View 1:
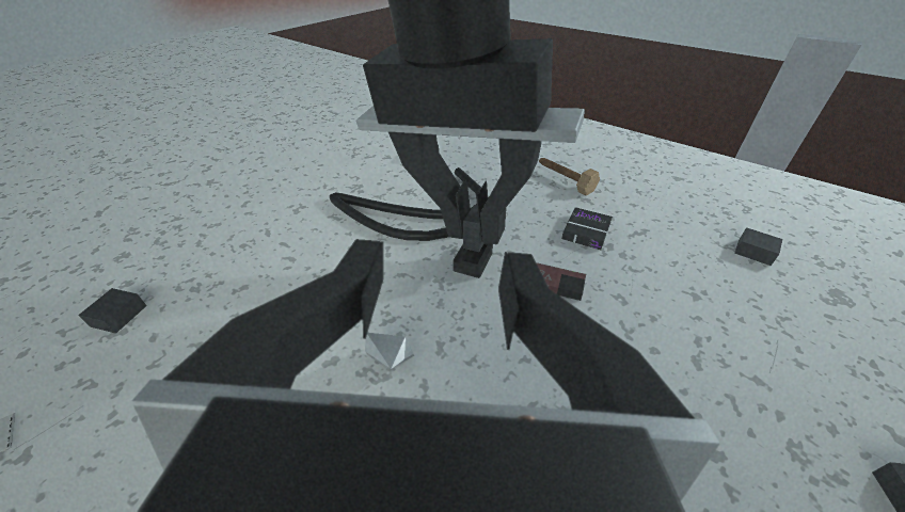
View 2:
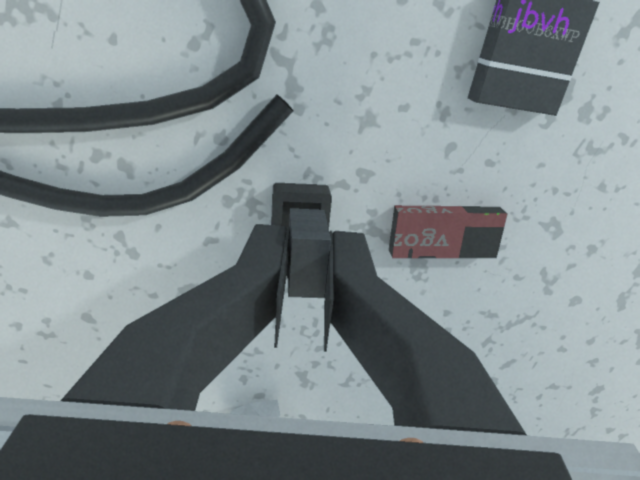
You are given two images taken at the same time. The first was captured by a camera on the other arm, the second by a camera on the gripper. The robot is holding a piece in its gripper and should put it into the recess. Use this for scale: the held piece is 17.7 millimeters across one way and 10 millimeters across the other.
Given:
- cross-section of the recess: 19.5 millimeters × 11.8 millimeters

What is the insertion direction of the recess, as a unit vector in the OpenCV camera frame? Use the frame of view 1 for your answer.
[0.01, 0.75, 0.66]
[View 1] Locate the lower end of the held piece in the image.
(476, 241)
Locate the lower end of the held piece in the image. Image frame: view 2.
(305, 236)
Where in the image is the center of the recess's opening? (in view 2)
(300, 231)
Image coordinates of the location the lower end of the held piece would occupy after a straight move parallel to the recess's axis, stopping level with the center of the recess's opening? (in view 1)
(475, 250)
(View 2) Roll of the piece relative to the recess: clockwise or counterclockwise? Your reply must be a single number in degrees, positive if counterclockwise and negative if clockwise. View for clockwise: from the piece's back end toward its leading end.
0
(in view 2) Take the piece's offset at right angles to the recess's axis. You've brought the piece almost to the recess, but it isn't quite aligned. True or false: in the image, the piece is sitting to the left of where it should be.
False
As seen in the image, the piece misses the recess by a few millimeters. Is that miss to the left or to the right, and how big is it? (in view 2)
To the right, 1.2 mm
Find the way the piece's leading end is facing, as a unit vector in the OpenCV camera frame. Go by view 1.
[0.02, 0.77, 0.64]
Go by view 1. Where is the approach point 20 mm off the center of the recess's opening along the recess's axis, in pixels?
(474, 226)
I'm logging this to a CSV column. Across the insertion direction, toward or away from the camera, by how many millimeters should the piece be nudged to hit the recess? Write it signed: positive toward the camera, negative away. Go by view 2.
-1.5
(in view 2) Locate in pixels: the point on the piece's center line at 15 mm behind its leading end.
(307, 259)
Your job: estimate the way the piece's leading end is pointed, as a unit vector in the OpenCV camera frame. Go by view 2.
[-0.08, -0.43, 0.90]
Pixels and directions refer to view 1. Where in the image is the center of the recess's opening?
(473, 252)
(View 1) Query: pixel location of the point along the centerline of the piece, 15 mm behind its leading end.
(476, 221)
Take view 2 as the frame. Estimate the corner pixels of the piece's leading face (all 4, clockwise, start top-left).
(290, 208), (324, 209), (319, 263), (286, 262)
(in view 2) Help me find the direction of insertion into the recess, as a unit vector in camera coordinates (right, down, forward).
[-0.10, -0.45, 0.89]
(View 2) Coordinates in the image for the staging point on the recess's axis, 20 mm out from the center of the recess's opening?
(304, 262)
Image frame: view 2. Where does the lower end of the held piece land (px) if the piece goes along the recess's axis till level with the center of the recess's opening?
(303, 226)
